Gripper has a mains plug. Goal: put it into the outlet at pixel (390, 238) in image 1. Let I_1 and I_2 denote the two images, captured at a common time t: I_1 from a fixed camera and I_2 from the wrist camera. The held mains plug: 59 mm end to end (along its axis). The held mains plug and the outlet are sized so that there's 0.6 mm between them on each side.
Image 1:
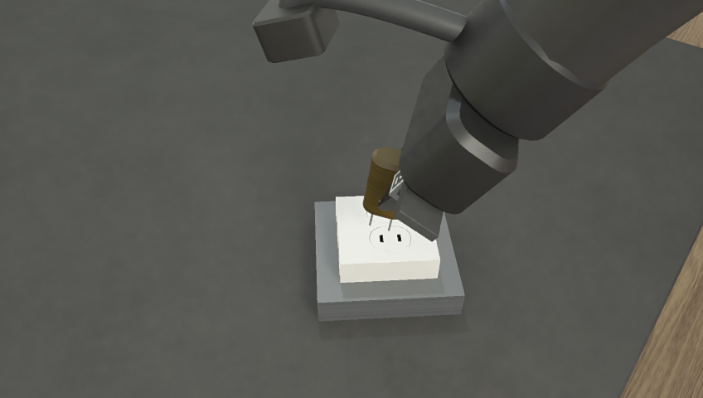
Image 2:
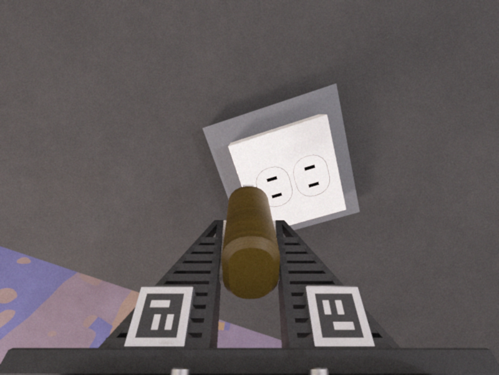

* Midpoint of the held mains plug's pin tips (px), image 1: x=380, y=225
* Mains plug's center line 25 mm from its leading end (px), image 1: x=386, y=198
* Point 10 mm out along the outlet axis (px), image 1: x=391, y=228
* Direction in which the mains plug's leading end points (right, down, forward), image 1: [-0.13, 0.72, 0.69]
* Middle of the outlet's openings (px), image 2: x=274, y=187
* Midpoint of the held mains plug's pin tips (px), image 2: x=247, y=195
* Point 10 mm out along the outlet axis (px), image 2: x=275, y=192
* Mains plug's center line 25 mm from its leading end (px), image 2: x=248, y=219
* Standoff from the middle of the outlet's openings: 3.02 cm
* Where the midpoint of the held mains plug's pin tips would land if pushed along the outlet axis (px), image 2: x=248, y=180
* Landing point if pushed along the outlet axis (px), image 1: x=378, y=256

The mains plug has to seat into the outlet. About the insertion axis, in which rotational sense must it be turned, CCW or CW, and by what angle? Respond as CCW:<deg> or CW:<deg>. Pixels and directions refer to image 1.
CCW:18

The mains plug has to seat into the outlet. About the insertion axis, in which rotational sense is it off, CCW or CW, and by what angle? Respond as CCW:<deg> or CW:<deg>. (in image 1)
CW:18

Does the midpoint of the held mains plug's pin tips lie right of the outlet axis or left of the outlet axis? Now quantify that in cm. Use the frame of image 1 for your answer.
0.75 cm left

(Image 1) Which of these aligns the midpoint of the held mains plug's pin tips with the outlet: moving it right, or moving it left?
Right

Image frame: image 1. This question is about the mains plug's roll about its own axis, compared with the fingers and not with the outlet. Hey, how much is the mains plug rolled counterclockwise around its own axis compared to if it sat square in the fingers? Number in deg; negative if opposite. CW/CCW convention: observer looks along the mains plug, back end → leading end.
0

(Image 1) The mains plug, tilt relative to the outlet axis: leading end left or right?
Left

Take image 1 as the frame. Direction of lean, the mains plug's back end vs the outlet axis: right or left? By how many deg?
7° right

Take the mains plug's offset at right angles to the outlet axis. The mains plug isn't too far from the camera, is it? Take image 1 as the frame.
No, it isn't.

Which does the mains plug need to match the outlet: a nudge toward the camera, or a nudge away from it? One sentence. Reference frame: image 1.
It needs a nudge away from the camera.
